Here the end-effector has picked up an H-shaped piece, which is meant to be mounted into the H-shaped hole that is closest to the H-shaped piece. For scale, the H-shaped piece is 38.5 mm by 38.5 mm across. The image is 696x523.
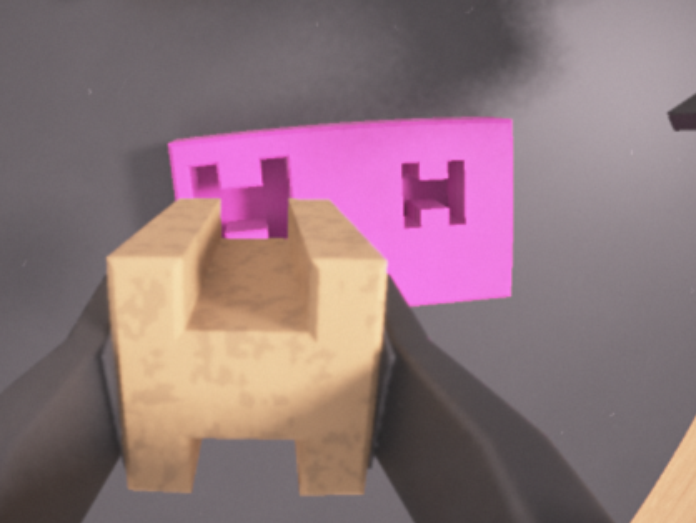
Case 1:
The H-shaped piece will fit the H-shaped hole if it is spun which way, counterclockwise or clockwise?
counterclockwise
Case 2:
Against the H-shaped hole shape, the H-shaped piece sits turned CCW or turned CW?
CW
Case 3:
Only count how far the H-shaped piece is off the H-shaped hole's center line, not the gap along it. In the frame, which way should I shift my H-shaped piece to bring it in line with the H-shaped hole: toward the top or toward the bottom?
top
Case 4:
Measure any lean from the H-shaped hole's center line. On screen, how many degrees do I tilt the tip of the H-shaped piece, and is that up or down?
3°, up
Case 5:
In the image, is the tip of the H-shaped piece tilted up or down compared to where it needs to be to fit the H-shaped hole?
down
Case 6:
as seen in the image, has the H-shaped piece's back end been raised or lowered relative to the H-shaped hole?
it's been raised.
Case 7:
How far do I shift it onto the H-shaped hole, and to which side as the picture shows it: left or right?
5.4 mm to the left
